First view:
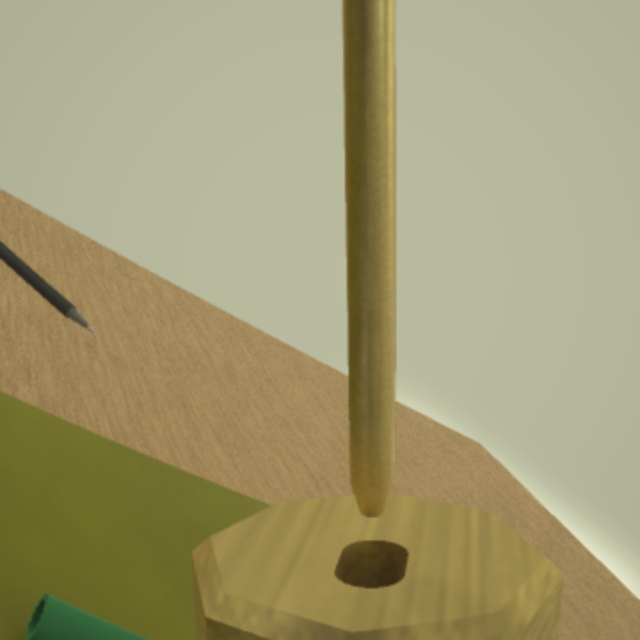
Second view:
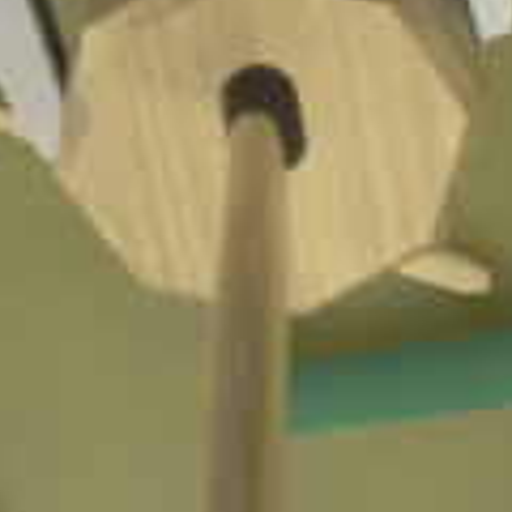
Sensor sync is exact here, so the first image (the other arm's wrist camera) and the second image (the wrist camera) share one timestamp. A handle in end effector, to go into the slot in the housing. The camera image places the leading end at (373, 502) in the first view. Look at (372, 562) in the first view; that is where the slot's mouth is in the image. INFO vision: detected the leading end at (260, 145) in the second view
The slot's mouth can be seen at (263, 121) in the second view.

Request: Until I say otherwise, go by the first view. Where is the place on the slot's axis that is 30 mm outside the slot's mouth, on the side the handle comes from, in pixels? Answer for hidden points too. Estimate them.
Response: (379, 256)

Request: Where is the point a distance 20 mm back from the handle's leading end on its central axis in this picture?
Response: (372, 301)

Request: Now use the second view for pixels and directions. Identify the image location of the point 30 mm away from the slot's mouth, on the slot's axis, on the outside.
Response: (272, 323)

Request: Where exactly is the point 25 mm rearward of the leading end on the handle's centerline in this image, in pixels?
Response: (255, 256)

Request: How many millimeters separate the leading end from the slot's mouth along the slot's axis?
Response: 7.1 mm

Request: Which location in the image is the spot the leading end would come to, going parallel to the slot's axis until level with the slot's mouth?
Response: (258, 103)

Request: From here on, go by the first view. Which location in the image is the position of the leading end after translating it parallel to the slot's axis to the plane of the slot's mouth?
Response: (371, 570)

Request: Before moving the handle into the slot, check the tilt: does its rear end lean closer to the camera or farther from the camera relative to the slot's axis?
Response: closer

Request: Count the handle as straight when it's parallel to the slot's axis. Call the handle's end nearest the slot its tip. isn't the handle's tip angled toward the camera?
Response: no

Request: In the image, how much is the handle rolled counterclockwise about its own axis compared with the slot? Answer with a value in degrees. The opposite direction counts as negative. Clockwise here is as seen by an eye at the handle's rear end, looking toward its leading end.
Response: 2

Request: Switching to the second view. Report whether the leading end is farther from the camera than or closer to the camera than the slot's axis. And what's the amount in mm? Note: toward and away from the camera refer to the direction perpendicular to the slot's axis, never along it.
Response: 1.8 mm closer

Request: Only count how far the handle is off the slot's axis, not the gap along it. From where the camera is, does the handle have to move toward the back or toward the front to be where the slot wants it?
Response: back

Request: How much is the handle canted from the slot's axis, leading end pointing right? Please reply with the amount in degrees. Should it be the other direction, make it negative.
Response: 2

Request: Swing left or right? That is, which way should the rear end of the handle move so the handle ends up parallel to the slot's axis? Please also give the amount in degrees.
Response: 2° right

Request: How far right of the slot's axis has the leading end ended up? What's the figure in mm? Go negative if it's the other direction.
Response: -0.3
